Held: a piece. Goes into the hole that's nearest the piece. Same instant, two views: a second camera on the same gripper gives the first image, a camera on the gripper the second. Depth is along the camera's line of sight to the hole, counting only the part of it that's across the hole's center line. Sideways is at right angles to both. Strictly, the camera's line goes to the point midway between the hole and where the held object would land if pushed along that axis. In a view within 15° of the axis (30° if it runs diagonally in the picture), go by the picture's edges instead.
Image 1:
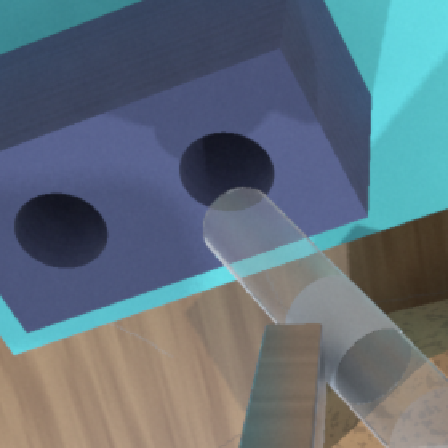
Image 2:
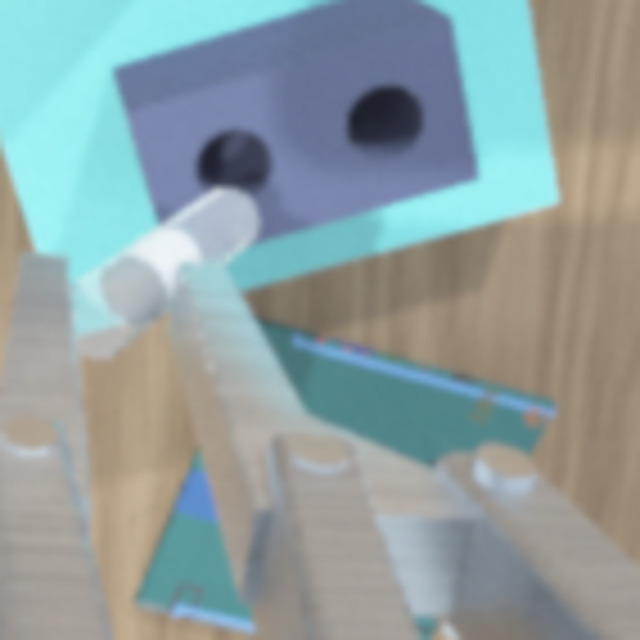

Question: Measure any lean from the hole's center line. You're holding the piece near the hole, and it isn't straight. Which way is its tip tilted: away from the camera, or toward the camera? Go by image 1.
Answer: away
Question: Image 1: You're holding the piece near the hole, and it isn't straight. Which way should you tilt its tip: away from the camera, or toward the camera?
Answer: toward
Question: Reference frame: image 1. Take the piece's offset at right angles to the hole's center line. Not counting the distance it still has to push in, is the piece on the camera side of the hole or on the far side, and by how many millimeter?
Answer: On the camera side, 3 mm.
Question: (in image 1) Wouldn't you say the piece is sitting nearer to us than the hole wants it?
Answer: Yes
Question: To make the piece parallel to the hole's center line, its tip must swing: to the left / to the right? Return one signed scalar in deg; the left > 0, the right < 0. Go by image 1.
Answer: -31
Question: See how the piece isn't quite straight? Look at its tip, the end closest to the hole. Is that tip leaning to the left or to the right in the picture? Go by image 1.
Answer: Left
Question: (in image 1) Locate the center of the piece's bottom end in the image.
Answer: [234, 218]
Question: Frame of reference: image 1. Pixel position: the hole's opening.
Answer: [226, 172]
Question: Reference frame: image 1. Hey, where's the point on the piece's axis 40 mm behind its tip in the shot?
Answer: [425, 422]
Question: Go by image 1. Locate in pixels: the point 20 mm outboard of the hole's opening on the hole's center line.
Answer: [208, 273]
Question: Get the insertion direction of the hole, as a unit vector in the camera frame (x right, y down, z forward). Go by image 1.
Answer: [-0.01, -0.51, 0.86]
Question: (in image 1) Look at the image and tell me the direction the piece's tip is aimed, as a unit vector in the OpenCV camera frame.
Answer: [-0.54, -0.41, 0.73]
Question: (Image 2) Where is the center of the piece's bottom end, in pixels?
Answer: [231, 216]
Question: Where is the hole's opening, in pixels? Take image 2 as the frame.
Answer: [233, 166]
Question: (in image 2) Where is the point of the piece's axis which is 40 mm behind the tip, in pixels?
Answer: [94, 319]
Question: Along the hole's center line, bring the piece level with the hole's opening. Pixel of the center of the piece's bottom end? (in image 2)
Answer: [215, 183]
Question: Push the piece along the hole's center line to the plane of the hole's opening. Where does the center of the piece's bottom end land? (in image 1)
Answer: [245, 152]
